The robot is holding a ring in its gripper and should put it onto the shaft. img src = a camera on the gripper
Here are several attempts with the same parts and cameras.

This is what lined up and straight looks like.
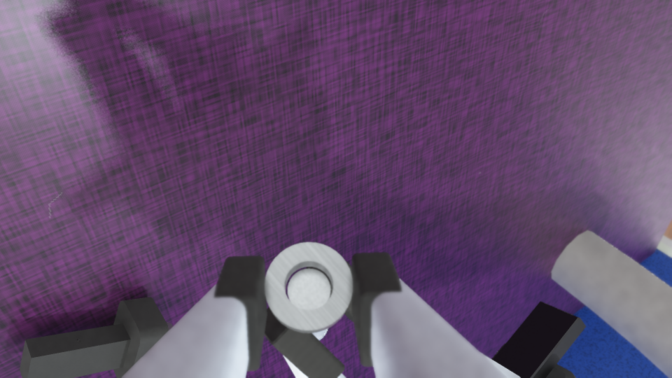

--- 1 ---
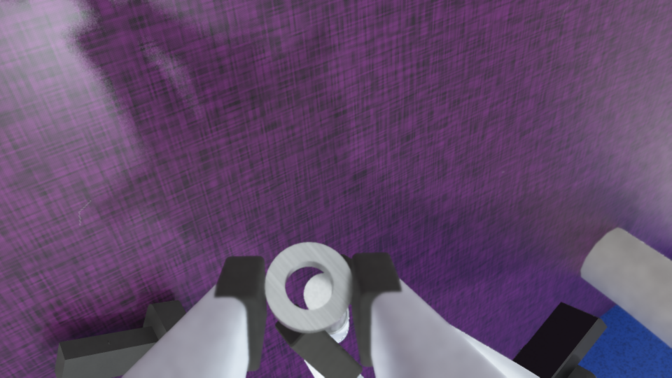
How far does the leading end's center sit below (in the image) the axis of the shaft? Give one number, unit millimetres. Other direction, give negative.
0

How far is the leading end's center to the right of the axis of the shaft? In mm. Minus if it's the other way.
-4

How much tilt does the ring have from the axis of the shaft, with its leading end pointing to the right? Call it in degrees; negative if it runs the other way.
-5.2

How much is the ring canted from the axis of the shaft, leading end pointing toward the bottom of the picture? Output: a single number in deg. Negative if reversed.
-0.1
